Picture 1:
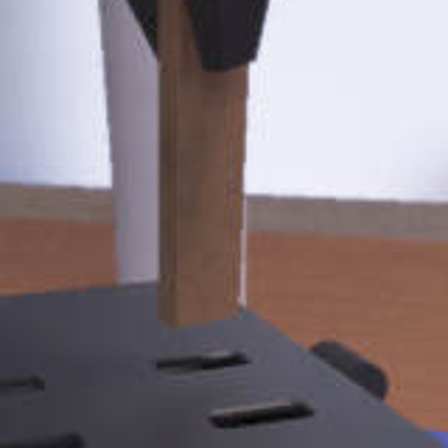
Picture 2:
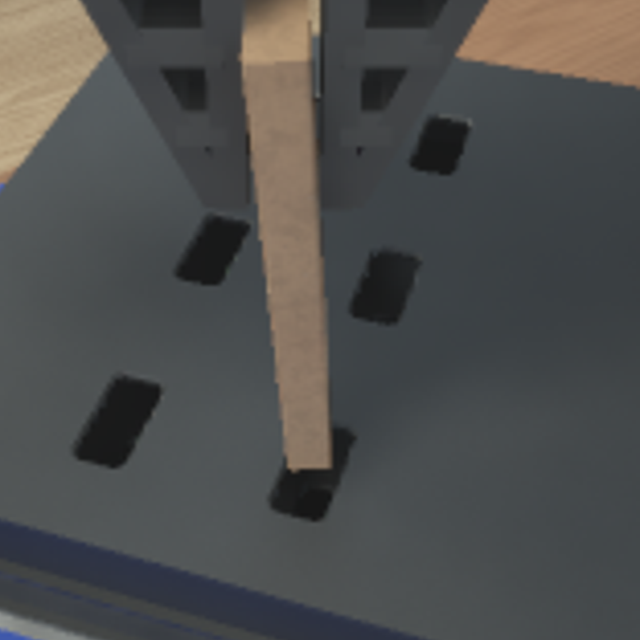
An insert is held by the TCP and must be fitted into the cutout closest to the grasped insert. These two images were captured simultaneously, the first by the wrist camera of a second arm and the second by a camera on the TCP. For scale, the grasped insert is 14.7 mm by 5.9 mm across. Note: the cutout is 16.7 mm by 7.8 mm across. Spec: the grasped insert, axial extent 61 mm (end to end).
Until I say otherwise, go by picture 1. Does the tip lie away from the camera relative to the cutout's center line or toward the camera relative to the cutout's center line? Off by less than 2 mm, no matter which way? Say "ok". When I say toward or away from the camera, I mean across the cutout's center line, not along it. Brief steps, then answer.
Picture 1: tip at [198, 317], cutout at [201, 362]
Picture 2: tip at [309, 424], cutout at [313, 467]
Let g be the gap along the axis, d the offset away from picture 1's camera, and s the offset to the right in picture 1
s ≈ -0.3 mm
In picture 1 it looks 7.9 mm out along the axis: 0.95 g + 0.3 d = 7.9
In picture 2 it looks -0.6 mm across the axis (right is positive): 0.81 d - 0.59 s = -0.6
Solving: g = 8.6 mm, d = -1.0 mm
Answer: ok
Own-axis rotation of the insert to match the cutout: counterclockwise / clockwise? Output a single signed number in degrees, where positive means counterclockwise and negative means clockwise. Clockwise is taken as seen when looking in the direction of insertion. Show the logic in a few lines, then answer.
Across its tip, its midline runs from [165, 323] to [230, 311]
Matched to the cutout, that would run from [159, 320] to [237, 314]
So it's rolled about 19° counterclockwise
Answer: -19
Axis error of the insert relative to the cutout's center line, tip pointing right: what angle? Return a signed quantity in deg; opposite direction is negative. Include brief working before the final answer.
Tip at [198, 317]
30 mm back along its center line: [203, 136]
If it were straight, that would be at [194, 135]
The difference has a component of 8.9 px right
At about 6.03 px/mm, that's 8.9 / 6.03 = 1.5 mm
Its upper end leans asin(1.5 / 30) = 3° that way, so its tip points left
Answer: -3
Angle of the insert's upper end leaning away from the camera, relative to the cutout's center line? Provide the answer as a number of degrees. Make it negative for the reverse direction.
-1
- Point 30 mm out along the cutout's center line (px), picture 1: [197, 189]
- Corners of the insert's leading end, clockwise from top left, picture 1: [155, 319], [220, 307], [240, 315], [175, 327]
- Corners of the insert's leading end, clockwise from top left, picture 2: [287, 382], [329, 380], [332, 468], [287, 470]
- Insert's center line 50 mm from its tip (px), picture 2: [283, 112]
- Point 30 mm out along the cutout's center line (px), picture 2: [313, 316]
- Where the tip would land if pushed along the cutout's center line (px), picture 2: [309, 462]
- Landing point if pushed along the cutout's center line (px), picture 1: [200, 364]
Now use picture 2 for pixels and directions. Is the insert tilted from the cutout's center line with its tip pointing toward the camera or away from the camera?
Away
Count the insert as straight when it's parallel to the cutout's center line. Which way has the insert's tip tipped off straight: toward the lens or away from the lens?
Away from the lens, by 2°.
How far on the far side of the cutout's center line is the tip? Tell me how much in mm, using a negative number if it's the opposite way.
0.9
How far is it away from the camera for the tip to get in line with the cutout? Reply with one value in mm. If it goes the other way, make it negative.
-0.9
